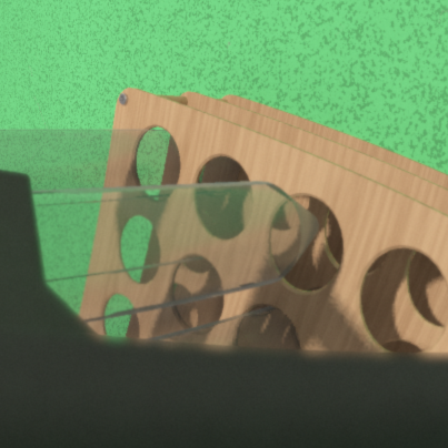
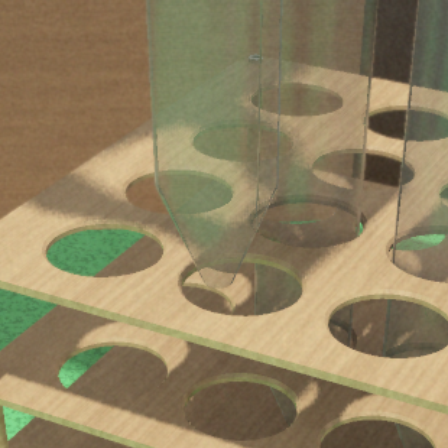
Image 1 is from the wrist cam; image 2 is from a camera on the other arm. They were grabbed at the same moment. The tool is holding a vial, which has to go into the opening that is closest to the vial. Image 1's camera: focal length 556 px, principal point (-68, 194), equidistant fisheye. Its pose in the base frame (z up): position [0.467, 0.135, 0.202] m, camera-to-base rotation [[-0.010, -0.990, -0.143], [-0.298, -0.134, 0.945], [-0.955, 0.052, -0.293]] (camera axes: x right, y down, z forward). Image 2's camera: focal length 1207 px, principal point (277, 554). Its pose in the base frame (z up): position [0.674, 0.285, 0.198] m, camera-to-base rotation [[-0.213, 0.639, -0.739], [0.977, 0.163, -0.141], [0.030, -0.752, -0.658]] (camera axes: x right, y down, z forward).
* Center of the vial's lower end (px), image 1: (309, 225)
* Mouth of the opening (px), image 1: (302, 244)
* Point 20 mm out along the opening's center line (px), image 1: (261, 252)
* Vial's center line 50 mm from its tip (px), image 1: (186, 242)
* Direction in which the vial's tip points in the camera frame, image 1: [0.95, -0.04, 0.30]
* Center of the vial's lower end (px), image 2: (218, 281)
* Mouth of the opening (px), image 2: (242, 283)
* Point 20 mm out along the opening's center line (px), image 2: (243, 200)
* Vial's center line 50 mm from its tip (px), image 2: (215, 51)
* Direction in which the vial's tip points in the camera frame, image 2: [-0.02, 0.75, 0.67]
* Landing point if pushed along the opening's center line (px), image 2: (218, 294)
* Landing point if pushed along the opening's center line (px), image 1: (315, 224)

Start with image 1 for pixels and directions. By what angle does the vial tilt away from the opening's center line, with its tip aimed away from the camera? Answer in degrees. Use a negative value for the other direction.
0.6

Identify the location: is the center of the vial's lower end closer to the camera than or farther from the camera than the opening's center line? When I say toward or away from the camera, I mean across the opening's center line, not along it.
Closer

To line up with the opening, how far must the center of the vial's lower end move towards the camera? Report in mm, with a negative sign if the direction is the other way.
-5.9

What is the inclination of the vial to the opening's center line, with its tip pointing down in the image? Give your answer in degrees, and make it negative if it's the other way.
0.5

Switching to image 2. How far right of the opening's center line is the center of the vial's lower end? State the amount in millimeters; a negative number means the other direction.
-5.4
